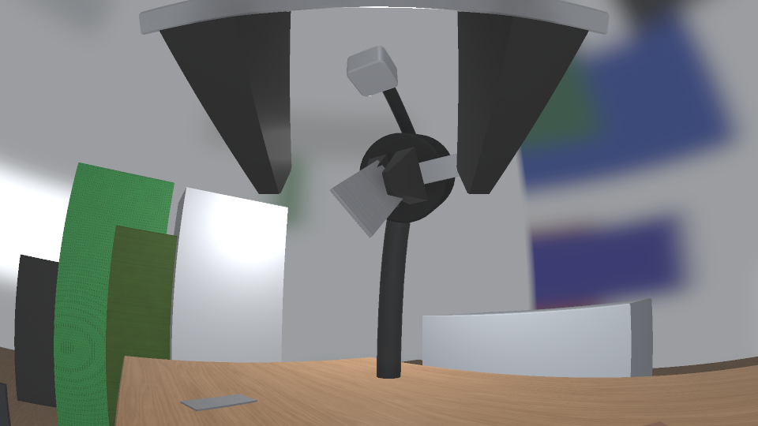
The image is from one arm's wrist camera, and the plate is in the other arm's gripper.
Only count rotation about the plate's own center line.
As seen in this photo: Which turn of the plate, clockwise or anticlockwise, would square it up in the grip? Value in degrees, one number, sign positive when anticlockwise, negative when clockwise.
-24
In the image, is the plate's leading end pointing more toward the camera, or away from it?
toward
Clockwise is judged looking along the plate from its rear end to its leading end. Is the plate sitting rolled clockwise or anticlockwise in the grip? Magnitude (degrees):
clockwise, 24°
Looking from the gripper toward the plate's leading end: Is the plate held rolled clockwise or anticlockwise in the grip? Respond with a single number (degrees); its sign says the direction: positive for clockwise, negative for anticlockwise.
24
